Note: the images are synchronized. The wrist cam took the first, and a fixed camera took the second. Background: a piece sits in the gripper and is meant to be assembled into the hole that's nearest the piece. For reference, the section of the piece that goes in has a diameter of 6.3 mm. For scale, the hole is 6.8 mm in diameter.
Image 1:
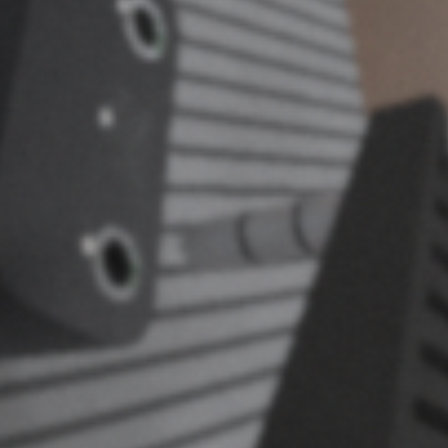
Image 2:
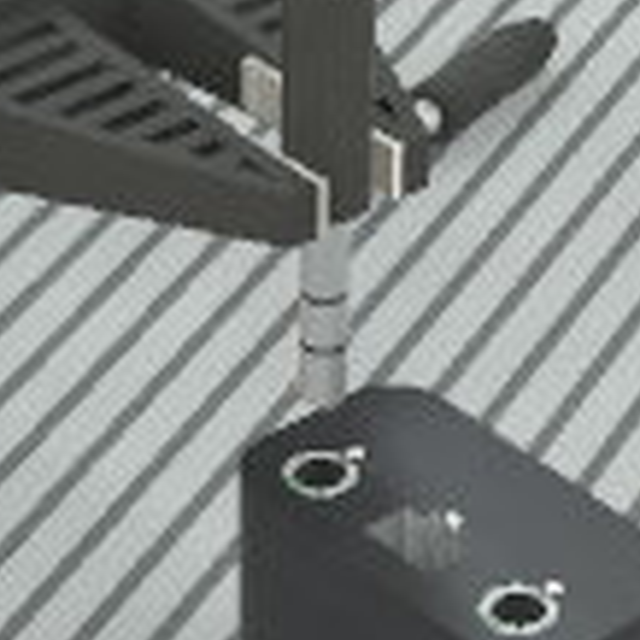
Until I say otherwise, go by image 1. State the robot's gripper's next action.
It's lined up and straight, so guide it straight in.
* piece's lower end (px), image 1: (190, 248)
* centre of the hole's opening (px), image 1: (116, 263)
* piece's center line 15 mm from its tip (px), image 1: (294, 228)
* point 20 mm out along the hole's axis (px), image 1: (245, 239)
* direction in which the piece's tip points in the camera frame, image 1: [-0.91, 0.25, 0.34]
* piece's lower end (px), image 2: (322, 399)
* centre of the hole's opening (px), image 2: (320, 473)
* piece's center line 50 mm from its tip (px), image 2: (327, 59)
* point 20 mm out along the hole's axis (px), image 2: (321, 346)
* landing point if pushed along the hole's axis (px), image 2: (321, 474)
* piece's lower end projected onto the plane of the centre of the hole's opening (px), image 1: (116, 261)
